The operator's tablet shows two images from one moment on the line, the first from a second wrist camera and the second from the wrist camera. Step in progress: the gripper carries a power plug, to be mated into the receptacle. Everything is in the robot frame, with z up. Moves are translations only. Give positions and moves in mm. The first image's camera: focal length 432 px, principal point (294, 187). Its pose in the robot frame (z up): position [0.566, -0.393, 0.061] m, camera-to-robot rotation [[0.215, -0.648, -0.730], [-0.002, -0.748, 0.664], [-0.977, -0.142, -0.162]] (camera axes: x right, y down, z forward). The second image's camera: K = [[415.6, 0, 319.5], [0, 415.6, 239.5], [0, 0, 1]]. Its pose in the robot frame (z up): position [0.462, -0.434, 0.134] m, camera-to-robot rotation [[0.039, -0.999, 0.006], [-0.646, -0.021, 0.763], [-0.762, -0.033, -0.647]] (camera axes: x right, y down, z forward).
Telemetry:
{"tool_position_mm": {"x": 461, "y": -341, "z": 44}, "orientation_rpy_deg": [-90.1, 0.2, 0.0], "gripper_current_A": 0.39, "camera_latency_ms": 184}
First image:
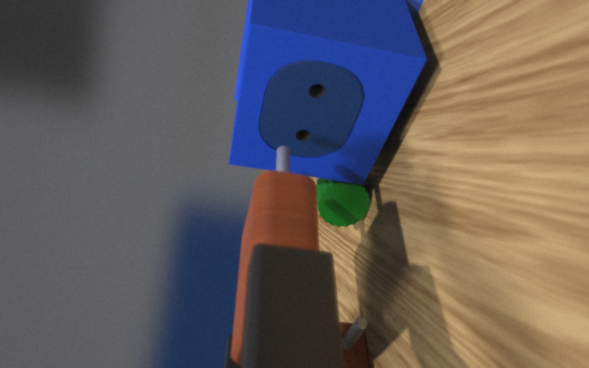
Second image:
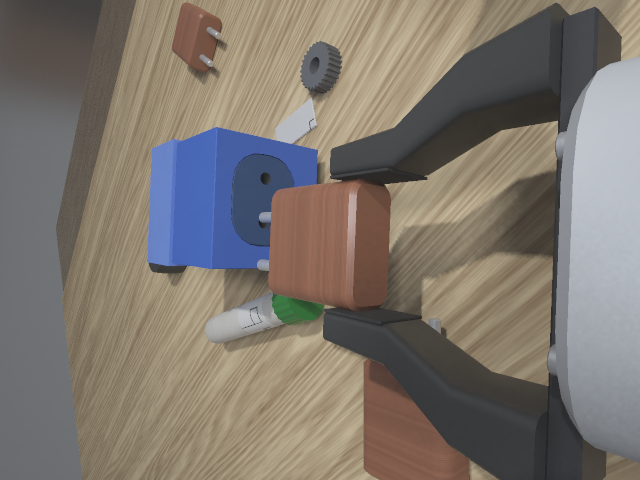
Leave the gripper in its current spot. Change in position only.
{"x": 0, "y": 0, "z": 0}
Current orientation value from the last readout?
[-90.1, 0.2, 0.0]
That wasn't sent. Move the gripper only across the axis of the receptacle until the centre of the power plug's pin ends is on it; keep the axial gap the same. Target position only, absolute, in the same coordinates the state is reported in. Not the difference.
{"x": 479, "y": -341, "z": 37}
